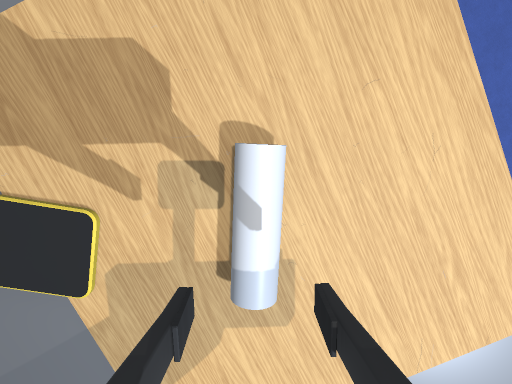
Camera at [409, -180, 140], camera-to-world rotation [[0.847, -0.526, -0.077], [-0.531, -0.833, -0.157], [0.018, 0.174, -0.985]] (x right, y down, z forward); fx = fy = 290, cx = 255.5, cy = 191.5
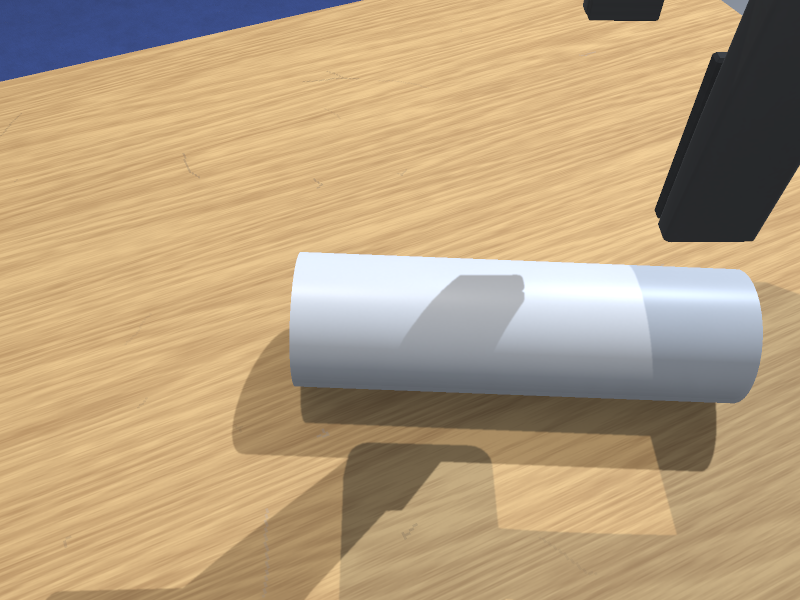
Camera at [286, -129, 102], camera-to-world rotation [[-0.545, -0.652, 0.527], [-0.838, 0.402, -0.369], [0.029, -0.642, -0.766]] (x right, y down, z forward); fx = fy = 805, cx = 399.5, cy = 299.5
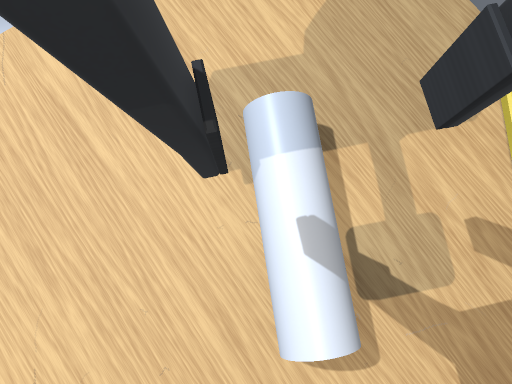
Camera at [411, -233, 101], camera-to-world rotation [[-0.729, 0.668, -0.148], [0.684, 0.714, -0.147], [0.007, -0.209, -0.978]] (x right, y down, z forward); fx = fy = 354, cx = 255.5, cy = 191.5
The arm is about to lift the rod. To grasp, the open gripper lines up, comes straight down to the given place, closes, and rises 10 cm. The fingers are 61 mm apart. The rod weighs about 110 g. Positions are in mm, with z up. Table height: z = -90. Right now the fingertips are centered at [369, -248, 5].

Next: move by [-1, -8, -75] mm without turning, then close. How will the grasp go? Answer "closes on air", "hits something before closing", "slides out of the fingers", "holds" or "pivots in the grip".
holds

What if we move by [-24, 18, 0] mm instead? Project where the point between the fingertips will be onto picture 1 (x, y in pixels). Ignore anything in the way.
[195, 296]

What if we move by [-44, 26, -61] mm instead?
[181, 255]
